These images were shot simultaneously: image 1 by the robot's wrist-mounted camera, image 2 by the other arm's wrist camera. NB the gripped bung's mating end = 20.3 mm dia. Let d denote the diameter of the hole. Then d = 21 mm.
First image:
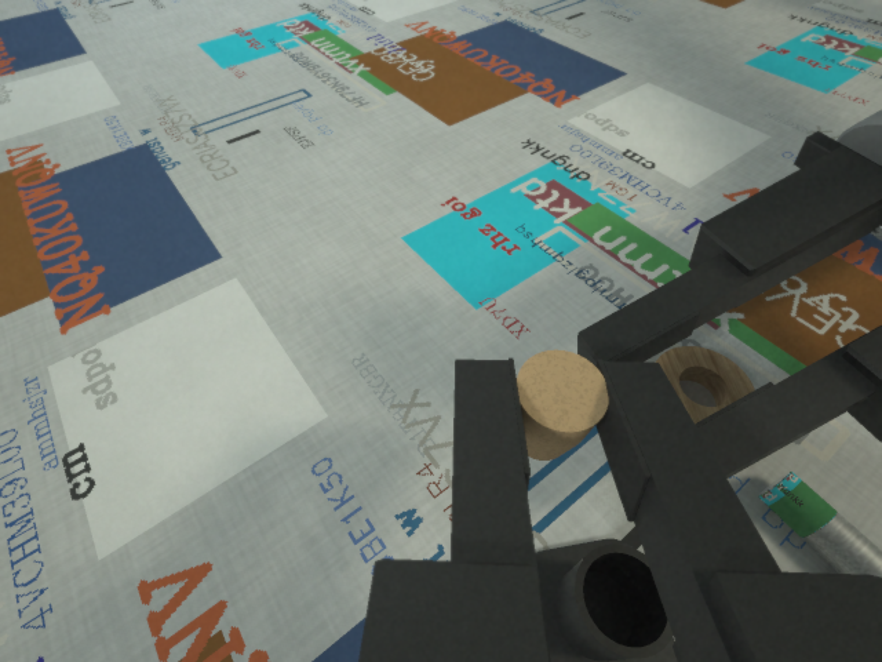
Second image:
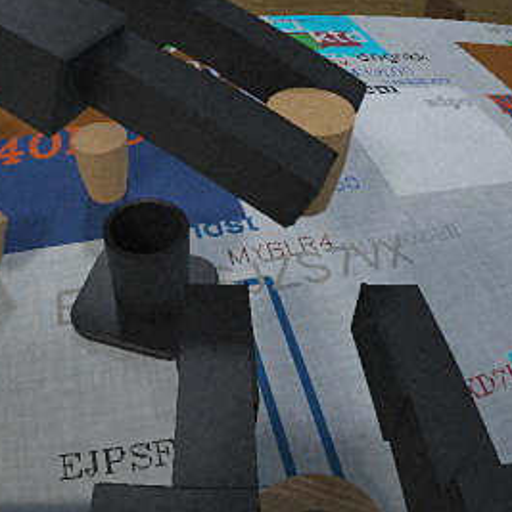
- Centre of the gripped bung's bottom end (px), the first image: [540, 433]
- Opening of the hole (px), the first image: [625, 597]
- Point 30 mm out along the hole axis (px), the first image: [669, 577]
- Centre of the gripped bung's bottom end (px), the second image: [301, 197]
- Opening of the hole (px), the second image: [145, 227]
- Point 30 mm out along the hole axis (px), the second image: [137, 142]
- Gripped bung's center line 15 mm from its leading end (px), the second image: [306, 153]
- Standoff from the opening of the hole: 12.3 mm
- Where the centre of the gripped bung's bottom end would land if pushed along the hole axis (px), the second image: [295, 228]
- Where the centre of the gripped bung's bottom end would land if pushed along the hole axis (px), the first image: [534, 450]

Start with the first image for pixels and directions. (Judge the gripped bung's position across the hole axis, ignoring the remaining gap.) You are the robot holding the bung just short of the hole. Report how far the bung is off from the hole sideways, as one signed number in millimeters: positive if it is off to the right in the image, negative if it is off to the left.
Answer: -18.1 mm

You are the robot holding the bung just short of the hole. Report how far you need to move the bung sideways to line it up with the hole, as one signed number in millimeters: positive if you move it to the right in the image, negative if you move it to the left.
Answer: +18.1 mm

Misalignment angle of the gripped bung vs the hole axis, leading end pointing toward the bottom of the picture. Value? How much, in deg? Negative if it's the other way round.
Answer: -3

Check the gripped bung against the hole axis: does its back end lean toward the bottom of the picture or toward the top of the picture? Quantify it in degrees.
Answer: 3° down

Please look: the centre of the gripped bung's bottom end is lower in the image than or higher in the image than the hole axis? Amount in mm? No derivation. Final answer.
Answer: 39.2 mm higher
